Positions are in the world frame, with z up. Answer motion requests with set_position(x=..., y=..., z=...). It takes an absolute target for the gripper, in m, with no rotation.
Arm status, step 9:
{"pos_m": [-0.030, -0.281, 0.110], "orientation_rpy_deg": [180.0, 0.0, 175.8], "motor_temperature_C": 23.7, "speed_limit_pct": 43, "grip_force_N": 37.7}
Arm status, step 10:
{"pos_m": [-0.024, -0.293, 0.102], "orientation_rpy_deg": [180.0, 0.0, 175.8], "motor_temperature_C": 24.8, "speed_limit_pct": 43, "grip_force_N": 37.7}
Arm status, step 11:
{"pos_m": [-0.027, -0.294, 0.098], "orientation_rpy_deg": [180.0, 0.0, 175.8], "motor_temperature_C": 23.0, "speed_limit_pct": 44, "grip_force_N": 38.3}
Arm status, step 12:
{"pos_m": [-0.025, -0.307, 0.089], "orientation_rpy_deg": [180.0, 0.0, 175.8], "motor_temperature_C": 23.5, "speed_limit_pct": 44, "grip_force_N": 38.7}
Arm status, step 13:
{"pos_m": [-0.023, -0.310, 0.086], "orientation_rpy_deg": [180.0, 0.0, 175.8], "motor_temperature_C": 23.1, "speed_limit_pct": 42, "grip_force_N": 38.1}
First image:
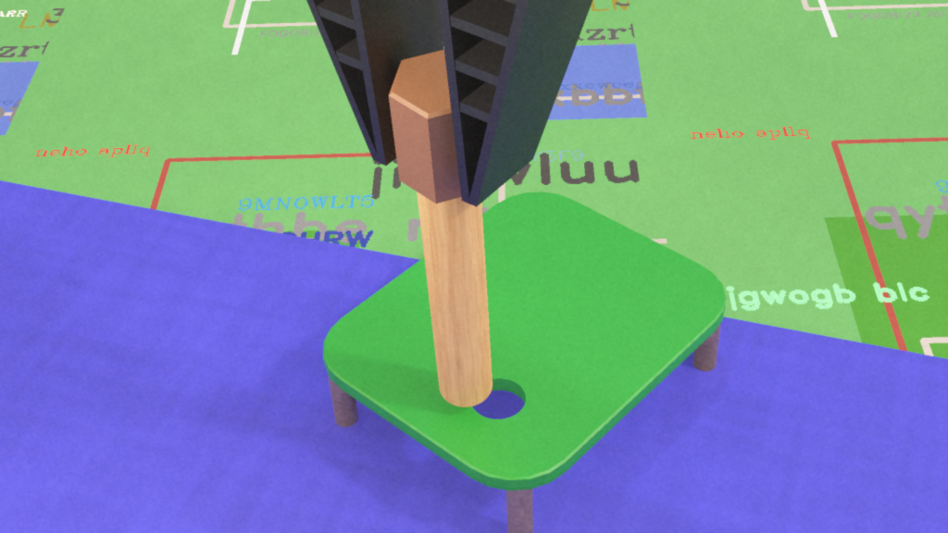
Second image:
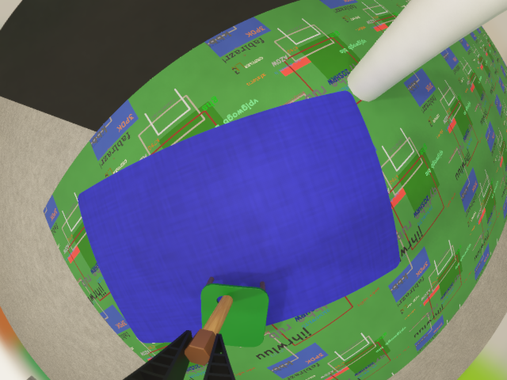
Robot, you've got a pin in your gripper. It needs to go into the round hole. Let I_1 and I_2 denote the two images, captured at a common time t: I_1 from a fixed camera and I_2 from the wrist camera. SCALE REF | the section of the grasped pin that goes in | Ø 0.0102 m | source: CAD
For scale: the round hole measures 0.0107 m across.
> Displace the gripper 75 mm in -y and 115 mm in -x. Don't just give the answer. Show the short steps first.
Now at [-0.023, -0.310, 0.086]
Move by [-0.115, -0.075, 0.000]
x: -0.023 - 0.115 = -0.138
y: -0.310 - 0.075 = -0.385
z: 0.086 + 0.000 = 0.086
Answer: set_position(x=-0.138, y=-0.385, z=0.086)

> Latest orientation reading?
[180.0, 0.0, 175.8]

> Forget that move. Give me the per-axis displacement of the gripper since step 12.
[0.002, -0.003, -0.003]

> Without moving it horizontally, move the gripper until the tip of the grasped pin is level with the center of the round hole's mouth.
set_position(x=-0.023, y=-0.310, z=0.082)
